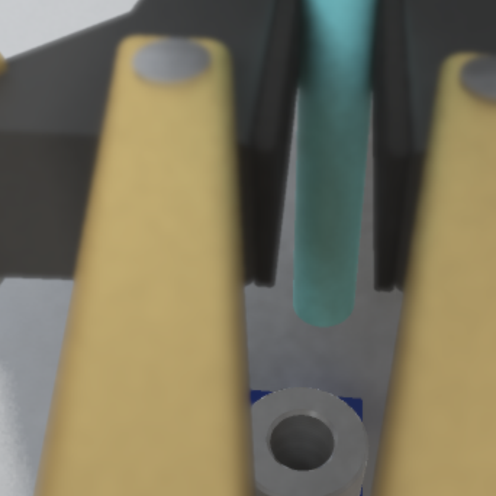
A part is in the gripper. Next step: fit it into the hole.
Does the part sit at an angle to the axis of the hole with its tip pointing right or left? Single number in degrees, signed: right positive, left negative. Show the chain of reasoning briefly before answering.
Tip at [323, 301]
30 mm back along its center line: [336, 74]
If it were straight, that would be at [361, 57]
The difference has a component of 22.0 px left
At about 11.07 px/mm, that's 22.0 / 11.07 = 2.0 mm
Its rear end leans asin(2.0 / 30) = 4° that way, so its tip points right
Answer: +4
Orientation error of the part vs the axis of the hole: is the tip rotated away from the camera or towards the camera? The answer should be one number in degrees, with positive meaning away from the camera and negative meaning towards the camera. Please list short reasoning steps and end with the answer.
Tip at [323, 301]
30 mm back along its center line: [336, 74]
If it were straight, that would be at [361, 57]
The difference has a component of 18.6 px towards the camera
At about 5.16 px/mm, that's 18.6 / 5.16 = 3.6 mm
Its rear end leans asin(3.6 / 30) = 7° that way, so its tip points away from the camera
Answer: +7
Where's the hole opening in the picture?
[302, 439]
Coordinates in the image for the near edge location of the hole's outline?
[298, 467]
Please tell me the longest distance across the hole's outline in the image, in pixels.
64 px
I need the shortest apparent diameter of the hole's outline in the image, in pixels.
55 px
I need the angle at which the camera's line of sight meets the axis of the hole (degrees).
39°
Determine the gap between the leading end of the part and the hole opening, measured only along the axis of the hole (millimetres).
21.9 mm
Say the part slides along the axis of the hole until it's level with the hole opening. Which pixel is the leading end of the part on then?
[302, 439]
